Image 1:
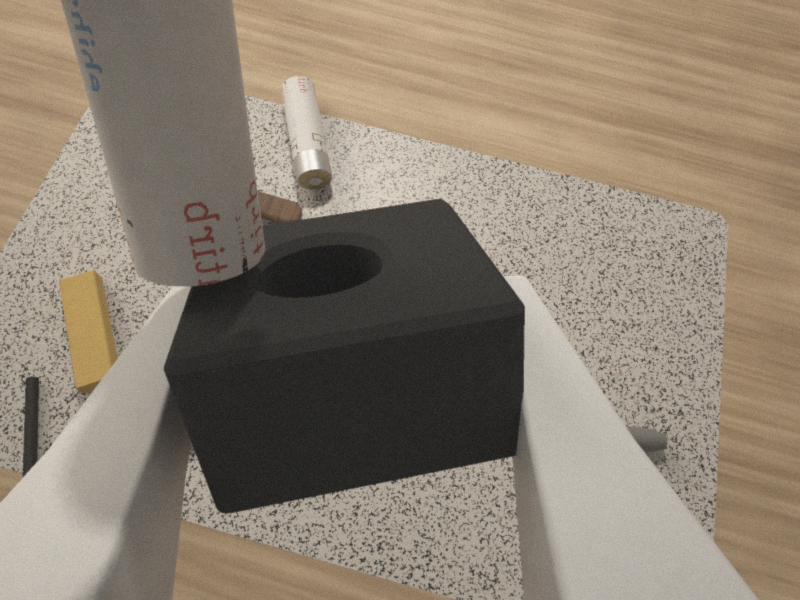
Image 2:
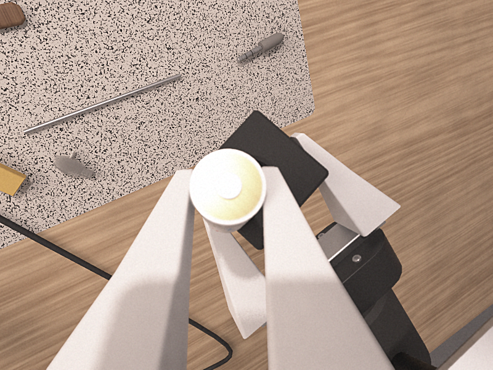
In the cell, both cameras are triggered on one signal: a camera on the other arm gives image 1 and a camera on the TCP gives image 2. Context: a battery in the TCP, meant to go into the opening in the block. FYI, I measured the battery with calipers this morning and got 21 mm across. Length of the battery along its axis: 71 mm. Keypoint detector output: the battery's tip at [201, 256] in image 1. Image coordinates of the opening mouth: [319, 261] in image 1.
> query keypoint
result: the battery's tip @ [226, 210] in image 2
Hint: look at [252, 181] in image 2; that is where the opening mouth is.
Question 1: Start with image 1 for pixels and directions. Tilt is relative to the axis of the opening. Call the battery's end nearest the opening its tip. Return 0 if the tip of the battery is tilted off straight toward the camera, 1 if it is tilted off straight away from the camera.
1
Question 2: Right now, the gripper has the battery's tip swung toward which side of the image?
Left
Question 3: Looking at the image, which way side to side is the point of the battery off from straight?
Left
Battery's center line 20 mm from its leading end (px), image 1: [178, 137]
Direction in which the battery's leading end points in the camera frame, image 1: [-0.01, 0.85, 0.52]
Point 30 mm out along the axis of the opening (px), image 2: [250, 170]
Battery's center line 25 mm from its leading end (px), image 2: [226, 204]
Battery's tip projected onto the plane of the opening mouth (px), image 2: [226, 211]
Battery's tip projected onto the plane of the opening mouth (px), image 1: [209, 280]
